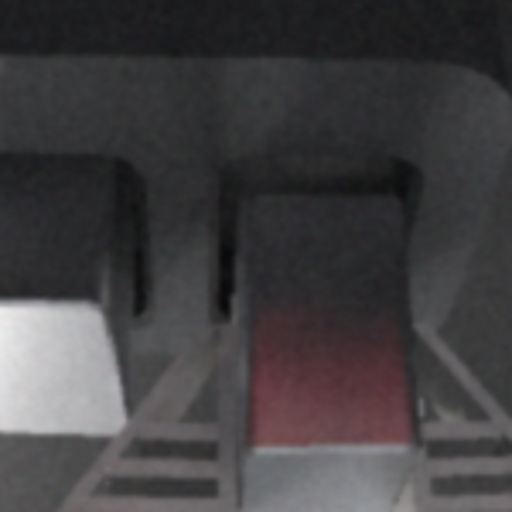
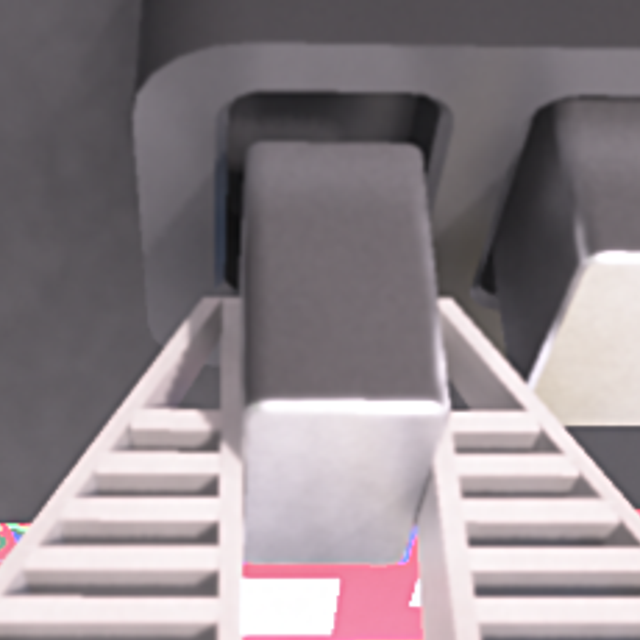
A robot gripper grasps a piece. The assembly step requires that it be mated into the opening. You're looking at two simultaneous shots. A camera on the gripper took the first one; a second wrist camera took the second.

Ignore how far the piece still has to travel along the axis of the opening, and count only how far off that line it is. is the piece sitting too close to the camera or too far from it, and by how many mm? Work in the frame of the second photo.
too far from the camera, 1.2 mm
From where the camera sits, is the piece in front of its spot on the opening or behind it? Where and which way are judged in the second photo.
behind
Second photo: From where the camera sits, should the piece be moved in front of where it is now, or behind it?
in front
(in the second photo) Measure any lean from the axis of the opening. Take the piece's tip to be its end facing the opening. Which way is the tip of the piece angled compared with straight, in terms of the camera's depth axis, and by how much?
Away from the camera, 2°
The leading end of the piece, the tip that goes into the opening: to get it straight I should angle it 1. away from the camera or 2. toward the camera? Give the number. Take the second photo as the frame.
2
